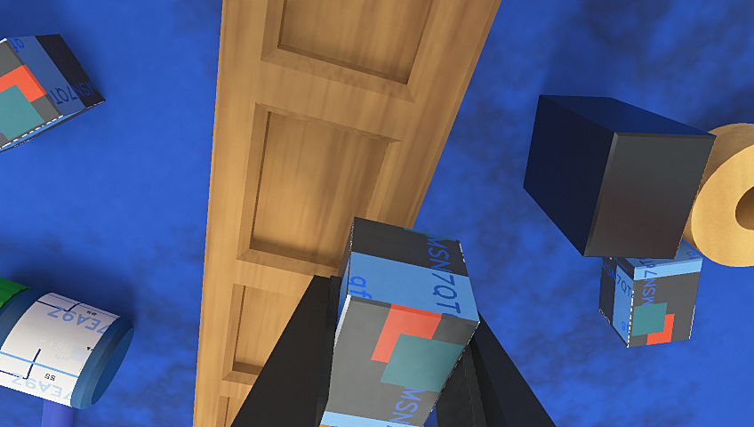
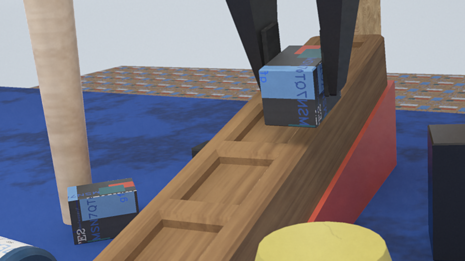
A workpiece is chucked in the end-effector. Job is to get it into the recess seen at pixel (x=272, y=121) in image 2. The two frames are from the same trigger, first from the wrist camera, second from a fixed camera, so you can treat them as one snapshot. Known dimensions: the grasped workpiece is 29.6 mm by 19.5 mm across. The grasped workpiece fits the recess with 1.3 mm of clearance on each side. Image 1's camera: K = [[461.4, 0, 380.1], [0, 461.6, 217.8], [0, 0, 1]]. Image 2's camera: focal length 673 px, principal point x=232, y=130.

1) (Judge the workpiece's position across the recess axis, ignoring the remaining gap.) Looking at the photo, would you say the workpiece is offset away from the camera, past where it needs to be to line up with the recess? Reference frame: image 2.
No

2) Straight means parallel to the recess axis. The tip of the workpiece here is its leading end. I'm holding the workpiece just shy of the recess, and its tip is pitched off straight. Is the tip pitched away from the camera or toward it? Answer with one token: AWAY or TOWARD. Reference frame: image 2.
TOWARD

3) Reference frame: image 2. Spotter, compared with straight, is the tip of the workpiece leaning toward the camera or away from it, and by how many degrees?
Toward the camera, 2.1°

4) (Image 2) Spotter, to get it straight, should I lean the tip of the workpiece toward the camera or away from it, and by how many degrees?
Away from the camera, 2.1°

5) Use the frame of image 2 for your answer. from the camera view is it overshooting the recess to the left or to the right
to the right

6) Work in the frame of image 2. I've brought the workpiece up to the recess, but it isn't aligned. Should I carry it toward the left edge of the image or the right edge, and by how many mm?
The left edge, 12.7 mm

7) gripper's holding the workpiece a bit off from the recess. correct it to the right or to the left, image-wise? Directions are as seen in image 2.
to the left

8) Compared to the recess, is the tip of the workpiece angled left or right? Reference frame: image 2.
Left.
